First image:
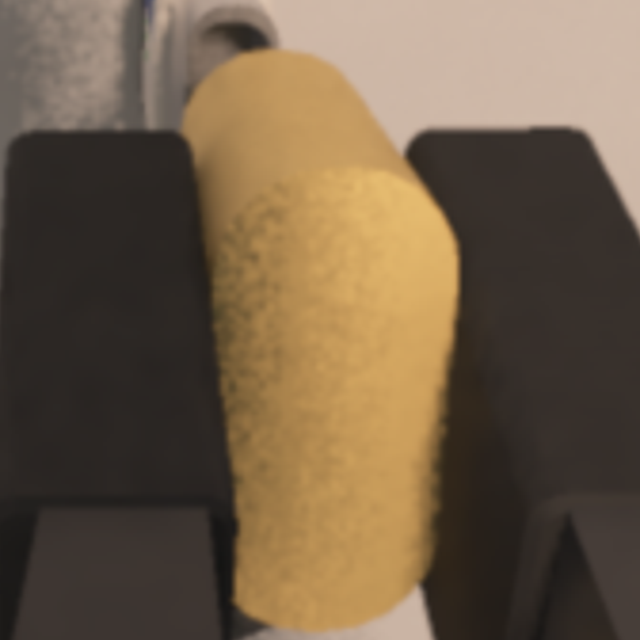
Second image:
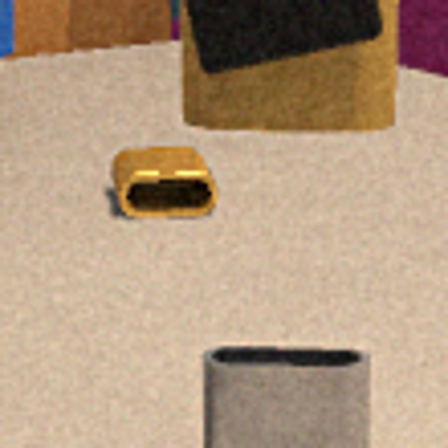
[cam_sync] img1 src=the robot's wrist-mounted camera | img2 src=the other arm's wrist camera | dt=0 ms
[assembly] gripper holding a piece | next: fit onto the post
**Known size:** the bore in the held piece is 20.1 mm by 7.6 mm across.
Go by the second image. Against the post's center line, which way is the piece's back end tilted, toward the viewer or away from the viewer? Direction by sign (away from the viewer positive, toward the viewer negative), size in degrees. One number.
0

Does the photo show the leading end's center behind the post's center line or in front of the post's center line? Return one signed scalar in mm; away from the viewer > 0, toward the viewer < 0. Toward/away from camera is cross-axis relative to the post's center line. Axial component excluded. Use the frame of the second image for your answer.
-0.1

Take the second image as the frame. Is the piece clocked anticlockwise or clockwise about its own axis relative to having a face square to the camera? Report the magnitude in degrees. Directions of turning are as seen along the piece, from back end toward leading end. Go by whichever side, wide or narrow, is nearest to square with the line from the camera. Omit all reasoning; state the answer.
2 degrees clockwise

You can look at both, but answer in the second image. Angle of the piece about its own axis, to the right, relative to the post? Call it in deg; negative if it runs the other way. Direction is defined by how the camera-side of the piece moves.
0
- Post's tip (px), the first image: (230, 134)
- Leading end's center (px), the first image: (269, 241)
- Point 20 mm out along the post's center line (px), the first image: (255, 207)
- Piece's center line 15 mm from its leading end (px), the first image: (297, 322)
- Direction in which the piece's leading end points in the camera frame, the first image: [0.02, -0.37, 0.93]
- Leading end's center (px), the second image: (288, 121)
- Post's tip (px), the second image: (286, 356)
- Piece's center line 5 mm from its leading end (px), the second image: (289, 77)
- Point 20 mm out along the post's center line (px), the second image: (288, 188)
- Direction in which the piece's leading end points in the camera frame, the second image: [-0.01, 0.96, 0.28]
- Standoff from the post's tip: 27.7 mm
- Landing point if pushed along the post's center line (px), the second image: (286, 357)
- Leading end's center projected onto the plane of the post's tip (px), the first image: (231, 134)
